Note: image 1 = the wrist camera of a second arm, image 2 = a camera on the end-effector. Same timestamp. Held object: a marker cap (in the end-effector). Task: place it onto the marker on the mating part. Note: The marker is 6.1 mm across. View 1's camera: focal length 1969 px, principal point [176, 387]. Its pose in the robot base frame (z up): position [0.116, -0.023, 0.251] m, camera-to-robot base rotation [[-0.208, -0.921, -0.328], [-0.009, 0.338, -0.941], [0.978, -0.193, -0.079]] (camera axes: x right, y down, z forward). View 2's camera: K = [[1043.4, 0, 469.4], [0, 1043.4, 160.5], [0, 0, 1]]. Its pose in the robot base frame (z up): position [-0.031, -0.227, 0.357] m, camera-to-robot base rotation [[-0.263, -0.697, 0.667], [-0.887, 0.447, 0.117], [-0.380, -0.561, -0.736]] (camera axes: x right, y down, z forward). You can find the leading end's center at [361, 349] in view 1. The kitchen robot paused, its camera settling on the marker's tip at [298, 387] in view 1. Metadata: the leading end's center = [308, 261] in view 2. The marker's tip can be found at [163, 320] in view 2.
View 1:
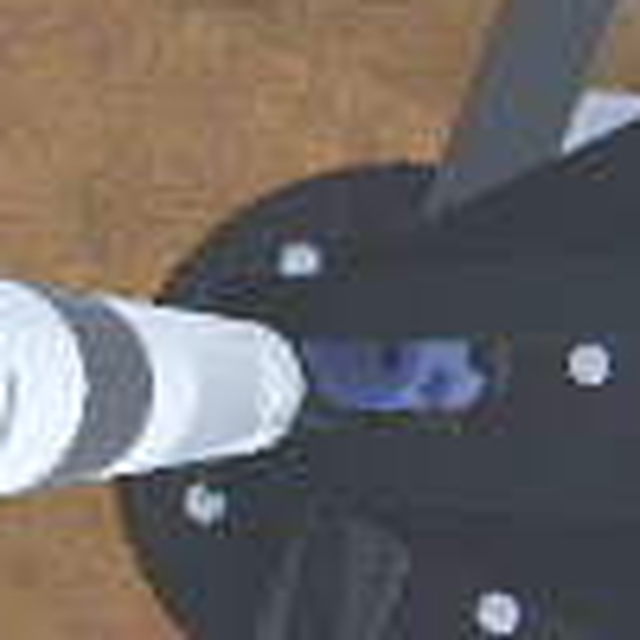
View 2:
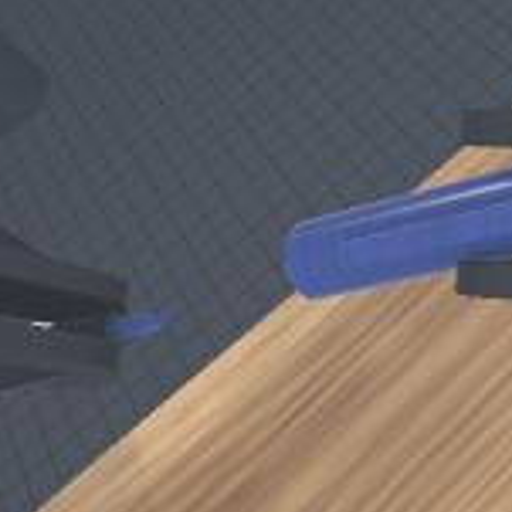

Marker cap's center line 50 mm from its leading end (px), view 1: [418, 357]
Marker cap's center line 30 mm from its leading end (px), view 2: [502, 214]
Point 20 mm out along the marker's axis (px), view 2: [268, 296]
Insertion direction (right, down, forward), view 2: [-0.86, 0.23, 0.45]
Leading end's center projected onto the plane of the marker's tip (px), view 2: [160, 296]
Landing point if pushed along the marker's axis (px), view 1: [313, 342]
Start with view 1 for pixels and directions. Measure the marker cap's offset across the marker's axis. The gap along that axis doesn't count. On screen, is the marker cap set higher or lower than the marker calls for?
higher
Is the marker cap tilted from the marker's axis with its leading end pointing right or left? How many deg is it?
0°
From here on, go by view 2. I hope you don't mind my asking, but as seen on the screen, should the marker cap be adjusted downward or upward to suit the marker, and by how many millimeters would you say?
Downward, 3.4 mm
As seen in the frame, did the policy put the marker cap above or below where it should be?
Above
